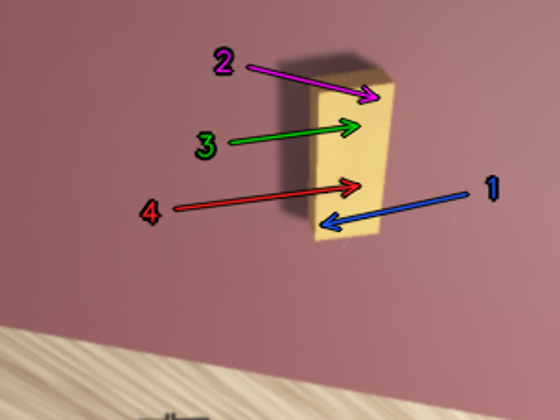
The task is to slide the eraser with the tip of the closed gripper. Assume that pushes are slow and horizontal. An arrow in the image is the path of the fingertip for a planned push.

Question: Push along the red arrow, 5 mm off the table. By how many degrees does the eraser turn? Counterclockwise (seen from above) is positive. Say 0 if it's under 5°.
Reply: 37
